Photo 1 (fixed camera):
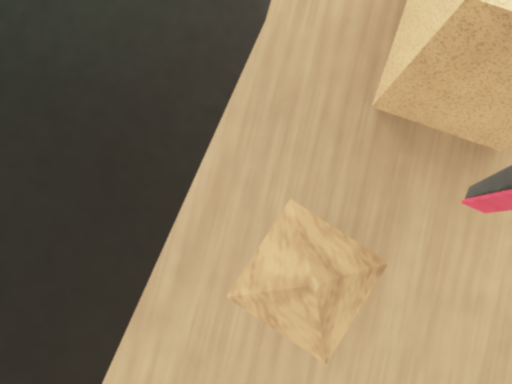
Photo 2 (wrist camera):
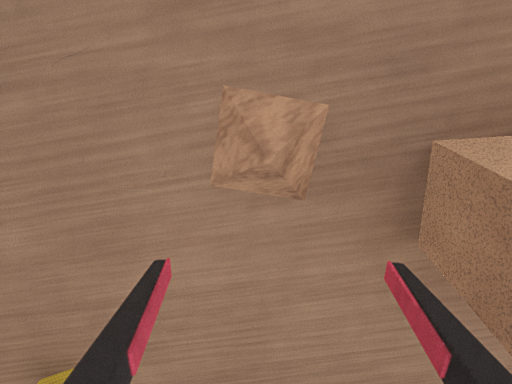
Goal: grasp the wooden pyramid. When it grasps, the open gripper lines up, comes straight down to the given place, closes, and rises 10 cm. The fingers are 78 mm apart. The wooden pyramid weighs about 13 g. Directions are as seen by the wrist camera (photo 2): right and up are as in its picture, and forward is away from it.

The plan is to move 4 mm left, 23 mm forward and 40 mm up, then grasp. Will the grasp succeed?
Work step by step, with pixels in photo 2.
Open fingertips: [175, 163] and [355, 165]
Their height above the table: 28 mm
Way in: clear.
Between the pads: nothing. They close 7 mm short of it.
Answer: No.

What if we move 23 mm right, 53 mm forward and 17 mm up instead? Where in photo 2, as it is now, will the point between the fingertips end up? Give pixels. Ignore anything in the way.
[315, 212]

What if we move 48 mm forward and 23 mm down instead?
[272, 292]
